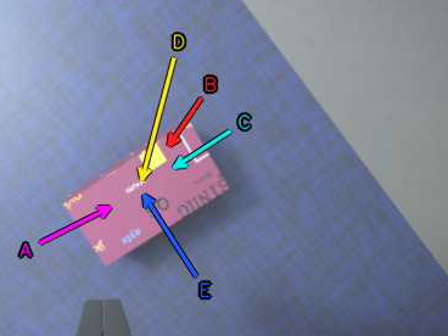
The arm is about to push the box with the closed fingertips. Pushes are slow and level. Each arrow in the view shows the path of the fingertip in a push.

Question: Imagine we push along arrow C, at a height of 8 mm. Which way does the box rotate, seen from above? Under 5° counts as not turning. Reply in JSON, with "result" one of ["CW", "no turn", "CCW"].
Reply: {"result": "no turn"}
